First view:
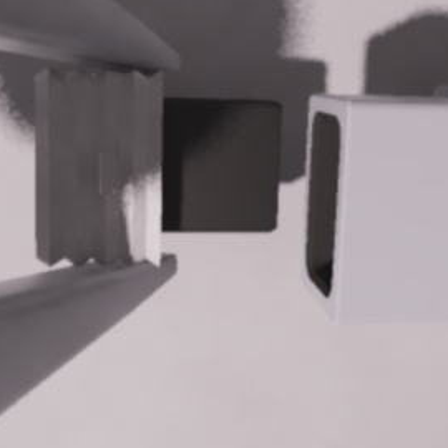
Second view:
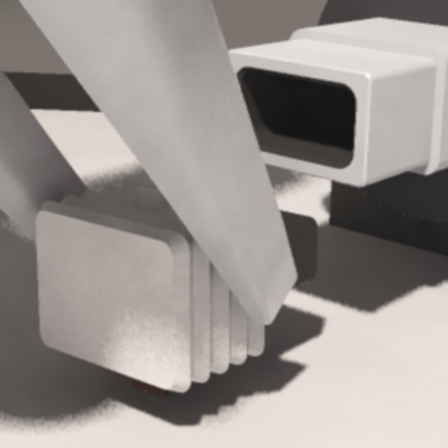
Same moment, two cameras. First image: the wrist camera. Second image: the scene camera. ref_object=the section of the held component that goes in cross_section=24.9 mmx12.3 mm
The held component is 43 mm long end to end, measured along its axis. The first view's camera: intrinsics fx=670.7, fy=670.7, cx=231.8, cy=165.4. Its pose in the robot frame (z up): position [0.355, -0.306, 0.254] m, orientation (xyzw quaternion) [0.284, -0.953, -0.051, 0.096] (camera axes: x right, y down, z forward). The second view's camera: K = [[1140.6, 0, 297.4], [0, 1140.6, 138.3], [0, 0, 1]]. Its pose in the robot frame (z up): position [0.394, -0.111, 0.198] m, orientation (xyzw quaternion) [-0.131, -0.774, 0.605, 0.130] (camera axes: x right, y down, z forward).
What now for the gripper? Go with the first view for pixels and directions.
Twist the held component 2° clockwise, as seen from its back end. Shift the held component 6.5 mm toward the bottom of the picture and 22.6 mm nearer to the camera. Then push it straight in.

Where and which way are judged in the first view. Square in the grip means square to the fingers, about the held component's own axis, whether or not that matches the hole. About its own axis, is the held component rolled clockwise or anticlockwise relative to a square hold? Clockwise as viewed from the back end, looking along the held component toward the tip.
Clockwise

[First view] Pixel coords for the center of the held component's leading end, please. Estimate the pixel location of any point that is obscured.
(273, 164)

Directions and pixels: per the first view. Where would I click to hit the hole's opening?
(321, 202)

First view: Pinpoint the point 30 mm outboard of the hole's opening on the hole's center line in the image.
(132, 201)

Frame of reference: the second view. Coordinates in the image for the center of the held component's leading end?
(267, 236)

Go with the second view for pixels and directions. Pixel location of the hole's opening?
(292, 116)

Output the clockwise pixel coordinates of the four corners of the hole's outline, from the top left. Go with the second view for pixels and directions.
(238, 69), (353, 90), (348, 166), (236, 140)

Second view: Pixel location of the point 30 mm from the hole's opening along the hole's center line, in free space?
(183, 143)

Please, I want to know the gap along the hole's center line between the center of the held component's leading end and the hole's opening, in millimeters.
2.9

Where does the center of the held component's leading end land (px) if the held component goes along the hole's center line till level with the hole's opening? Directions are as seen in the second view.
(276, 232)

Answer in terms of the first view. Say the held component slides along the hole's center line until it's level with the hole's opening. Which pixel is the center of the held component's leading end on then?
(288, 164)

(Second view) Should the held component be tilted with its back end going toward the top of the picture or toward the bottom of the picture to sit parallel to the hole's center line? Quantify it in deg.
0°
